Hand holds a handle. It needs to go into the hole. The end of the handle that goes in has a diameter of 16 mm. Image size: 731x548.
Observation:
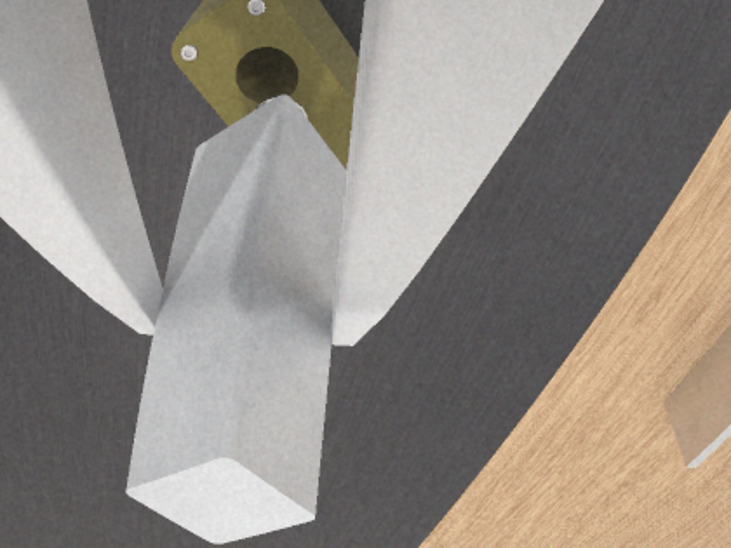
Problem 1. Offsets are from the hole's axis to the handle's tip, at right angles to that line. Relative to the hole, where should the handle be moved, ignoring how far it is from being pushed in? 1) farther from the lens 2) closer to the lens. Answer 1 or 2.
2

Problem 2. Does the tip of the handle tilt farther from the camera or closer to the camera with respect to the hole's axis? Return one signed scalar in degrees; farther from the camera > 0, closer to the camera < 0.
-1

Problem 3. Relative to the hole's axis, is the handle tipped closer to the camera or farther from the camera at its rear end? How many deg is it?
farther, 1°

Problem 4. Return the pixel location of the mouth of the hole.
(267, 76)

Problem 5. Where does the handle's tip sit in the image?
(279, 121)

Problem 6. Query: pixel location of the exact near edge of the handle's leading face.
(285, 98)

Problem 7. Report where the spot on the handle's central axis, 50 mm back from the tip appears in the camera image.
(259, 235)

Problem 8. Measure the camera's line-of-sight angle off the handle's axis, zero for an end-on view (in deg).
29°

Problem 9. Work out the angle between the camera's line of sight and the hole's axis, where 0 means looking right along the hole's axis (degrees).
24°

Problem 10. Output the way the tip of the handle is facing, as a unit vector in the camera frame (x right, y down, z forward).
[0.00, -0.74, 0.67]

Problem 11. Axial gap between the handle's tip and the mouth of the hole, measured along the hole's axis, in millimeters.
5.2 mm

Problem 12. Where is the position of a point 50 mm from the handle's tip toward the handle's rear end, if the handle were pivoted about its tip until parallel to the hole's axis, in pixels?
(258, 230)

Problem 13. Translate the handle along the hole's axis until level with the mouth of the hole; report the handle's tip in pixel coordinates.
(281, 113)

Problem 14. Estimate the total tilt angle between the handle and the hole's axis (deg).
1°
